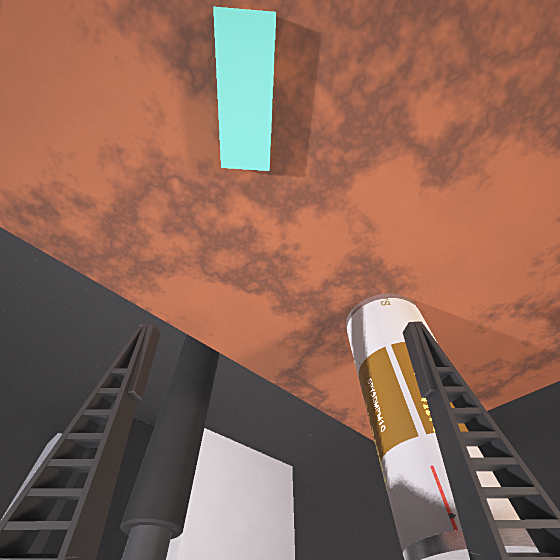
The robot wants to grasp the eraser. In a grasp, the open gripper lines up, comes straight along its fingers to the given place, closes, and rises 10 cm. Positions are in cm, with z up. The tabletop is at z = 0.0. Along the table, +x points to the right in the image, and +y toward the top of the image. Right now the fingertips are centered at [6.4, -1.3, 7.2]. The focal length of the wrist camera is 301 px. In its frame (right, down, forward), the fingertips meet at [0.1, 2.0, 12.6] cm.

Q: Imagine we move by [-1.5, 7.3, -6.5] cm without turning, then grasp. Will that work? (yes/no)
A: yes

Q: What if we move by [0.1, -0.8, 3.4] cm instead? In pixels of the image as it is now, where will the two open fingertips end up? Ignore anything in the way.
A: [132, 413] and [434, 412]

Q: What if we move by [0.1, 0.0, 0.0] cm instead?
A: [159, 328] and [406, 326]

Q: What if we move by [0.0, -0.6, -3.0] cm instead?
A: [180, 294] and [382, 293]

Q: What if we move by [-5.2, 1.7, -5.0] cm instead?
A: [82, 236] and [281, 235]
